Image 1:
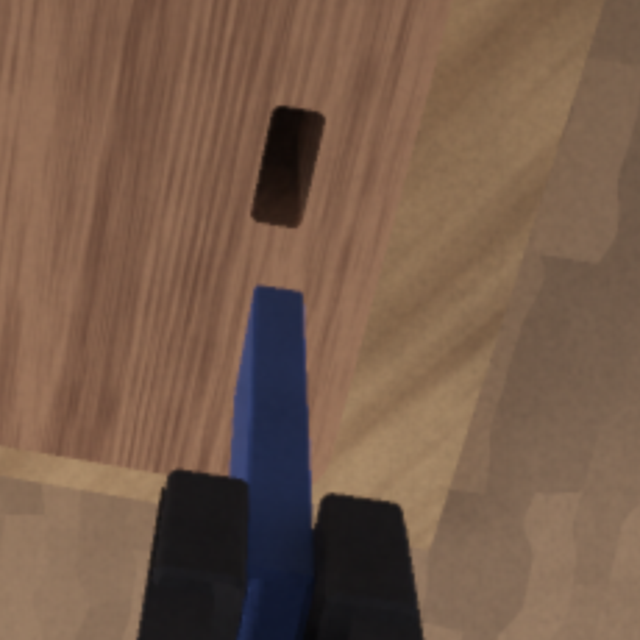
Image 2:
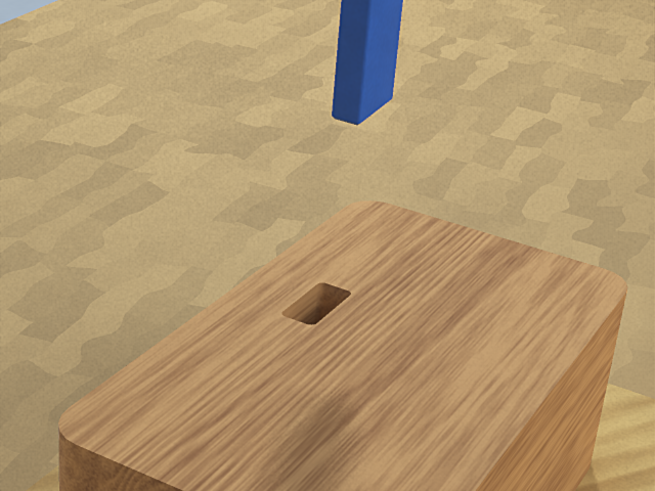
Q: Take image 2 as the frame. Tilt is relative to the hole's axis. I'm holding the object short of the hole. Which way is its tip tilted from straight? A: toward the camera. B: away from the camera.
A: B

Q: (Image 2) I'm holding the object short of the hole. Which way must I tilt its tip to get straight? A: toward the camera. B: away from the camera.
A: A

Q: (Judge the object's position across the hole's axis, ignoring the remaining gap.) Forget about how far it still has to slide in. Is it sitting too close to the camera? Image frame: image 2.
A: No

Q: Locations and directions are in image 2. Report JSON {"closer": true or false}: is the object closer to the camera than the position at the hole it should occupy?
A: {"closer": false}

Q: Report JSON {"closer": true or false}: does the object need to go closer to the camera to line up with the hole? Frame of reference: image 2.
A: {"closer": true}

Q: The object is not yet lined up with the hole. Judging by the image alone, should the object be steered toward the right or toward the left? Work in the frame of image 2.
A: Toward the left

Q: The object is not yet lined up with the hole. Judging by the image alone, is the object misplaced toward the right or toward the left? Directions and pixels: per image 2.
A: Toward the right
